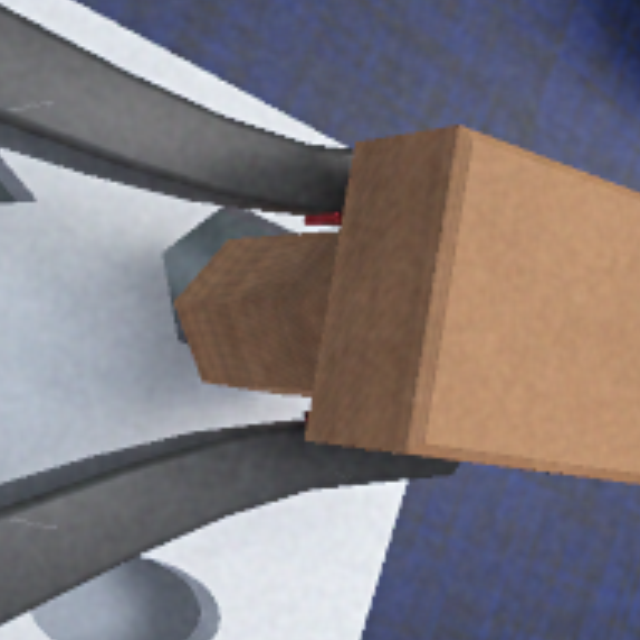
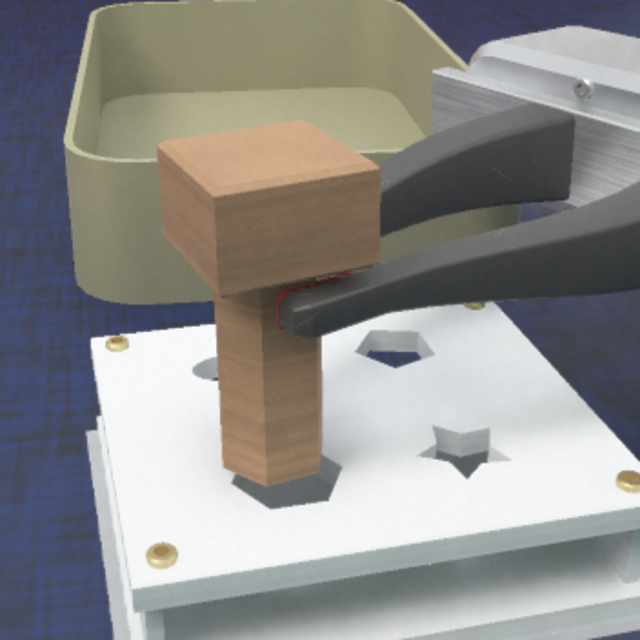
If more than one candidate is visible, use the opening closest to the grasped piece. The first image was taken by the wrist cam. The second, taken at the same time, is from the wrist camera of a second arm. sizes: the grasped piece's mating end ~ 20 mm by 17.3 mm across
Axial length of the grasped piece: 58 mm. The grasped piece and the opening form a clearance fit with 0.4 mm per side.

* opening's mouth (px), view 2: (287, 474)
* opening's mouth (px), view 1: (243, 286)
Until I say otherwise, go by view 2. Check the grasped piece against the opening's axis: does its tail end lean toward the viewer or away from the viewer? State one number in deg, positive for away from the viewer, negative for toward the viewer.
1
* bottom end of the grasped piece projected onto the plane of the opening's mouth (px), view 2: (273, 464)
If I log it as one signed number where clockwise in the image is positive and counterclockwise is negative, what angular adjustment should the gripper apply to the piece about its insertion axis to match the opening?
10°
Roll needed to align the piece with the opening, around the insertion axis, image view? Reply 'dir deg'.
cw 10
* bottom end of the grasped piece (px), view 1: (254, 318)
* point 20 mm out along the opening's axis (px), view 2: (287, 379)
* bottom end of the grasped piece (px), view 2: (273, 454)
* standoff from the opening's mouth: 2.2 mm
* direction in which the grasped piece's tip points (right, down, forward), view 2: [0.03, 0.92, 0.38]
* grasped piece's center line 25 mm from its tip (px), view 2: (269, 332)
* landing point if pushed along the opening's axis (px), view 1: (245, 319)
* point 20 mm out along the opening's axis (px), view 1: (328, 277)
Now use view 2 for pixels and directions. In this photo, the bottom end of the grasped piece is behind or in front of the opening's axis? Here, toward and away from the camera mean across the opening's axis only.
behind
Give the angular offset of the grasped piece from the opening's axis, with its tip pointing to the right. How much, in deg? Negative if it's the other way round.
1
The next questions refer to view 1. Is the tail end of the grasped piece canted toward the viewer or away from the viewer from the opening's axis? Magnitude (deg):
0°
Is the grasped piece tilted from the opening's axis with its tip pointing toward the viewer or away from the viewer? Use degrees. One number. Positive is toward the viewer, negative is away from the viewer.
0
